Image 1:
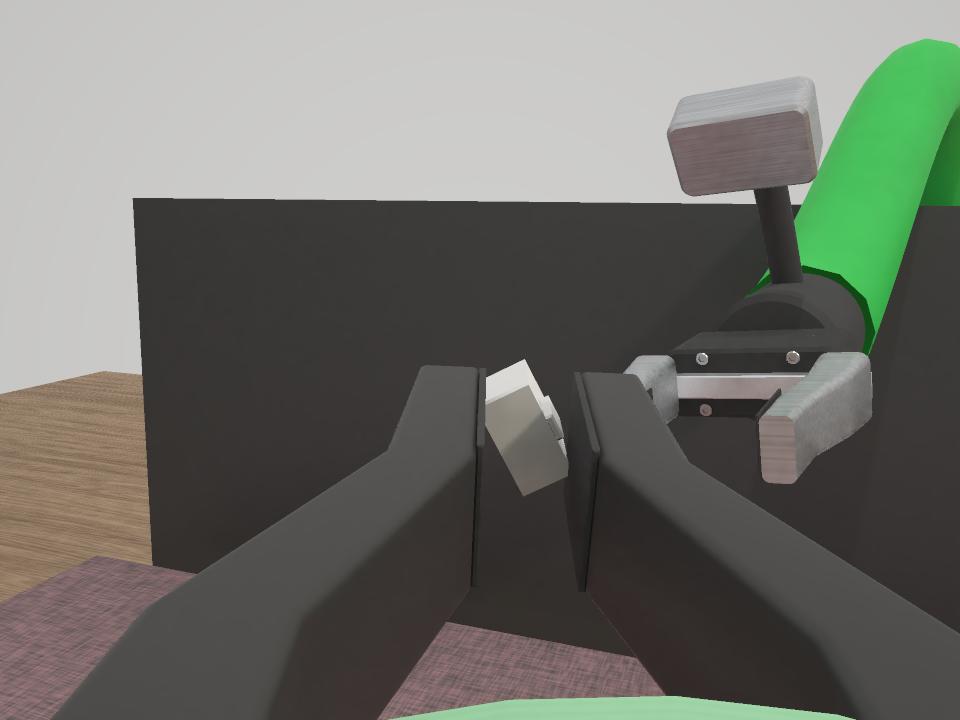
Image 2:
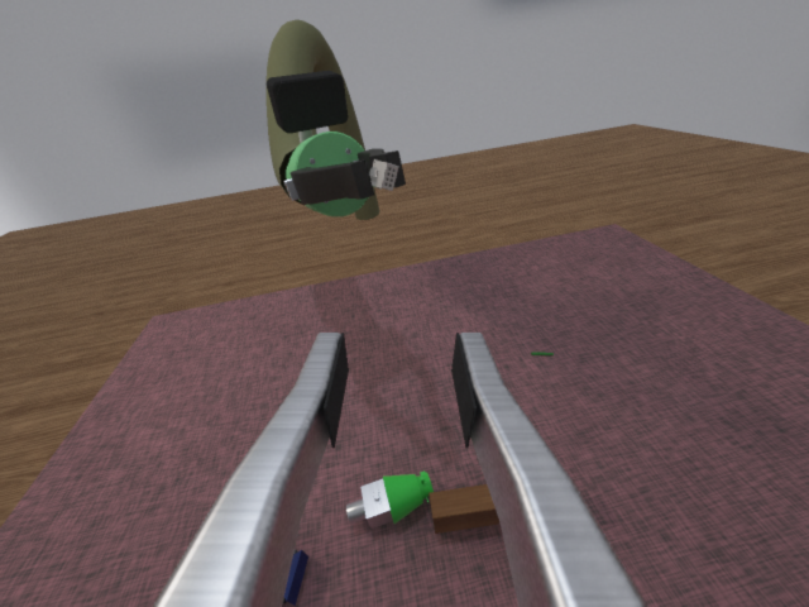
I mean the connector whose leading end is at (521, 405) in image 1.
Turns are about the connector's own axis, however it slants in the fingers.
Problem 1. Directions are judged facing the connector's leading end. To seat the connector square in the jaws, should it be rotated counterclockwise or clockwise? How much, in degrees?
Counterclockwise, 29 deg

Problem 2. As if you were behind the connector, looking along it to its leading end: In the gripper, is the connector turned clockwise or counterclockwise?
Counterclockwise

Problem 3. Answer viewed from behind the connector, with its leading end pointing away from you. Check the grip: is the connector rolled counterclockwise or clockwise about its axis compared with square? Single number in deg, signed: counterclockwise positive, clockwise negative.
+29

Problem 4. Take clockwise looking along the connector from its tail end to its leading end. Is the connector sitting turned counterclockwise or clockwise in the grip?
Counterclockwise
